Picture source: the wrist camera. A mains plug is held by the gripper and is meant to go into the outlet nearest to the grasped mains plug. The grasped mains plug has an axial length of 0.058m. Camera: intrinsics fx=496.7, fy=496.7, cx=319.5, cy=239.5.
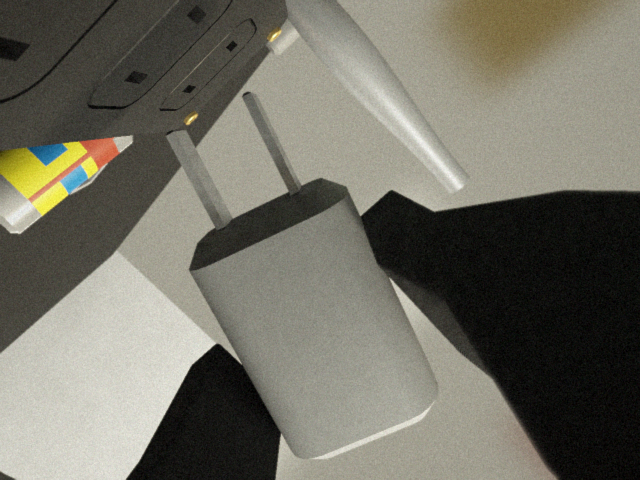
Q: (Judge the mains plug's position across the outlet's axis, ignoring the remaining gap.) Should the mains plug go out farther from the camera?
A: No
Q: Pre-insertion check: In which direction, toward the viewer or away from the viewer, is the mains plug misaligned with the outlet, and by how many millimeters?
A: Away from the viewer, 1.1 mm
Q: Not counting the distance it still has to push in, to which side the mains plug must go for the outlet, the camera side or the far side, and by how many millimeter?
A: To the camera side, 1.1 mm.
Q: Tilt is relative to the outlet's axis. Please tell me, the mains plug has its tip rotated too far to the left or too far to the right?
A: Too far to the right.
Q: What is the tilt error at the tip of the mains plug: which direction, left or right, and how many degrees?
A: Right, 17°
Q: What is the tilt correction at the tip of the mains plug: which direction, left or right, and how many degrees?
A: Left, 17°
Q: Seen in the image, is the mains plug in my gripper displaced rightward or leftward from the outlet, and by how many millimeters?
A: Leftward, 1.8 mm
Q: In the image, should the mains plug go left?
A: No
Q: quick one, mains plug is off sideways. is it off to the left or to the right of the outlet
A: to the left
